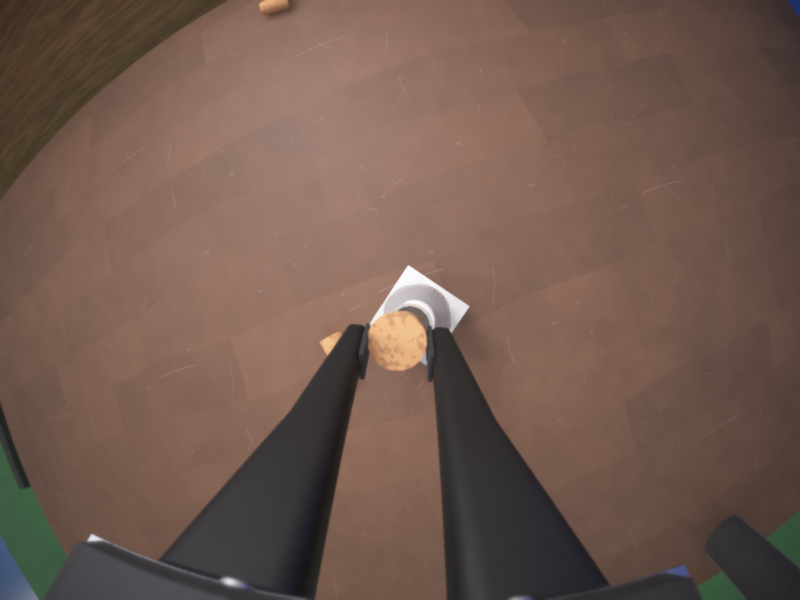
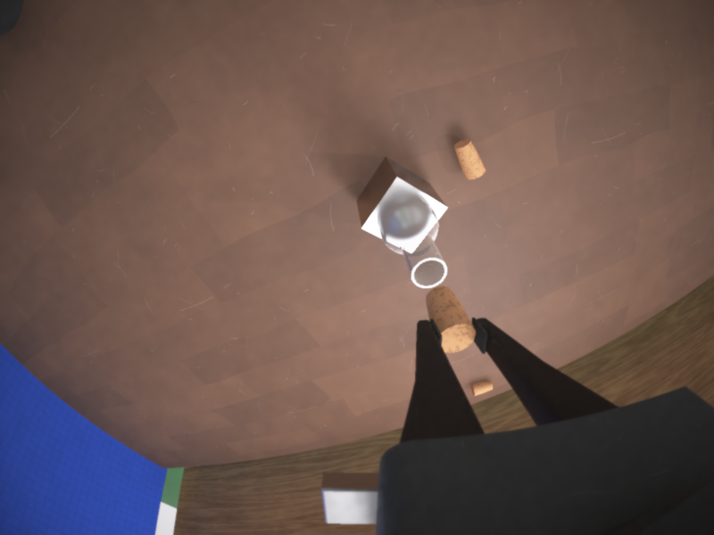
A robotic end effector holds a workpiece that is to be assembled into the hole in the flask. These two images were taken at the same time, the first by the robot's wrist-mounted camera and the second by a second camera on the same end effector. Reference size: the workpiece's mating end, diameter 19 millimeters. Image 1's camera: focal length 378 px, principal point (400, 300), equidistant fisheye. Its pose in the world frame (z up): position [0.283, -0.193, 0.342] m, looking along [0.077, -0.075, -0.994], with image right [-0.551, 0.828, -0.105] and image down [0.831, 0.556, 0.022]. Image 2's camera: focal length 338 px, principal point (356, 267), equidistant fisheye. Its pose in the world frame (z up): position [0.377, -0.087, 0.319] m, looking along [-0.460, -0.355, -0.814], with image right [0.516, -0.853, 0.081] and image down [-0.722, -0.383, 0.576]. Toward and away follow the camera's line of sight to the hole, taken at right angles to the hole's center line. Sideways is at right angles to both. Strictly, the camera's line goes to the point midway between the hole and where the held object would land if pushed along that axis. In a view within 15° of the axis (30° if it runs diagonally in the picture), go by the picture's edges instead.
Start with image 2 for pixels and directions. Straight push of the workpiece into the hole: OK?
Yes. It's lined up and straight, so slide it straight in.
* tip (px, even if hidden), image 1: (405, 331)
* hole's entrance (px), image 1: (409, 326)
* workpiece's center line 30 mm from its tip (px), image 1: (397, 340)
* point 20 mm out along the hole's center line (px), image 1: (405, 330)
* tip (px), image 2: (439, 297)
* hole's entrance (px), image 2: (429, 273)
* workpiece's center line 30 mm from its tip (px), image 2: (455, 336)
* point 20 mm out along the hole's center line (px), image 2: (438, 294)
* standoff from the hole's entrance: 22 mm
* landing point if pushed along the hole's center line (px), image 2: (429, 273)
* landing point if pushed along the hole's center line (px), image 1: (409, 326)
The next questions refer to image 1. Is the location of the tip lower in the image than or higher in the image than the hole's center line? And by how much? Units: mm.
0 mm
